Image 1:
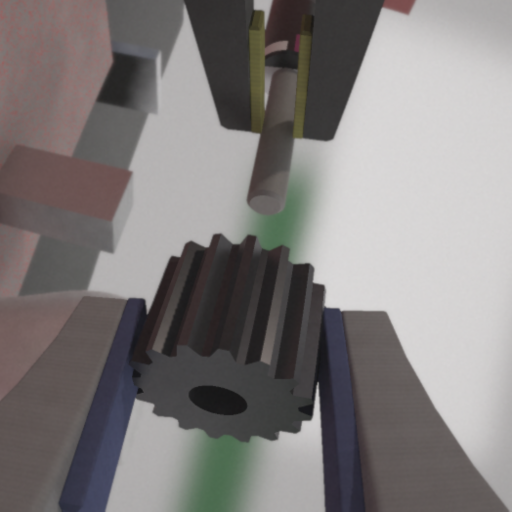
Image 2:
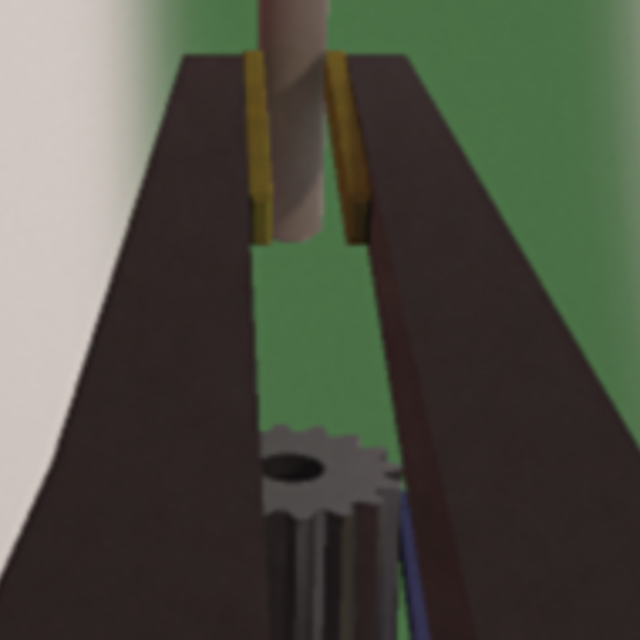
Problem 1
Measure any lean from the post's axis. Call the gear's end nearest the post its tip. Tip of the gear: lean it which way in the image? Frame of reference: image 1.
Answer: Left
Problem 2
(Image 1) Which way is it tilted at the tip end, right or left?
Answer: right
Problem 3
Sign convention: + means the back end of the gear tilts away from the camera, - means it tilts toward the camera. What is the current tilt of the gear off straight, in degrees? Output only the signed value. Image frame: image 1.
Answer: -11
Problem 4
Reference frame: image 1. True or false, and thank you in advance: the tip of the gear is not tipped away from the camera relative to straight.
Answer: False
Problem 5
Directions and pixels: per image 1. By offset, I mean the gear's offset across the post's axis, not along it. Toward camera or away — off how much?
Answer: 8.3 mm toward the camera.
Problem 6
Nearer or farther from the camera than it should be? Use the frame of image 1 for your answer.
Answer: nearer
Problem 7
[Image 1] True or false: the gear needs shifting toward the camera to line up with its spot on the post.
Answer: False
